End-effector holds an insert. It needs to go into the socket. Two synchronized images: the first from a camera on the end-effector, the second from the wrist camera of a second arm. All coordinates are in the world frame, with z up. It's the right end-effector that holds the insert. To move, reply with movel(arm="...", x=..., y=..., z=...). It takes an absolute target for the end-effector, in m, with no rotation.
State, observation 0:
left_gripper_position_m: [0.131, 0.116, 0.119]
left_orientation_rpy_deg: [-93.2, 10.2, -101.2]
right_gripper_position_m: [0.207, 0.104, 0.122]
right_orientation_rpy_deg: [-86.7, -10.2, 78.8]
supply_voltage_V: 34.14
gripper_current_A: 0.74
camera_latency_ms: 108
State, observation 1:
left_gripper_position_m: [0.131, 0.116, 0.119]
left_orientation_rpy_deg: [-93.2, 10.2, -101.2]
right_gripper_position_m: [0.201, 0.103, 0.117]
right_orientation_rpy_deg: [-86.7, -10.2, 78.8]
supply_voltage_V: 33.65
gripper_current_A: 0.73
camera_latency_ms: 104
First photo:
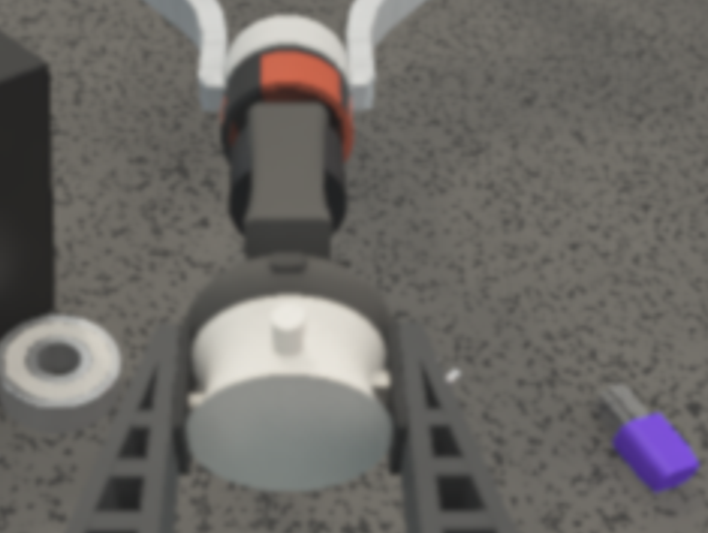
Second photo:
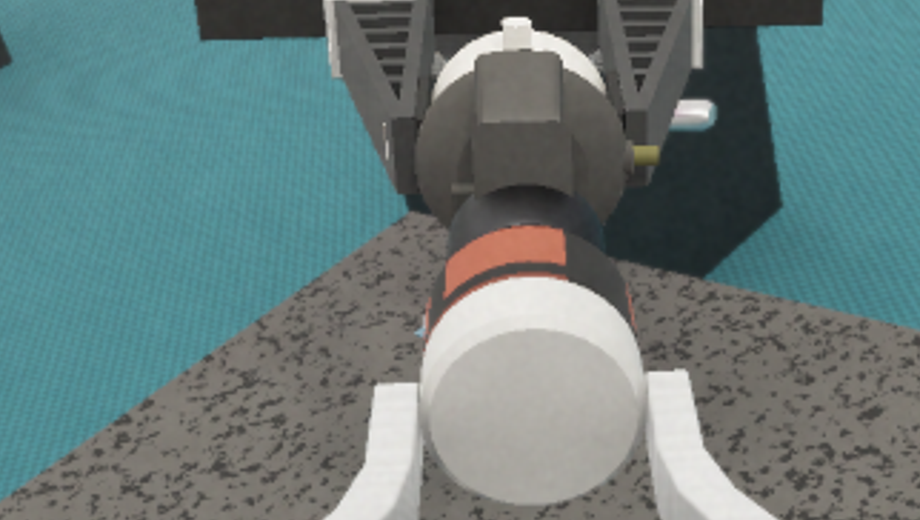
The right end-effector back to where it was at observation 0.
movel(arm="right", x=0.207, y=0.104, z=0.122)
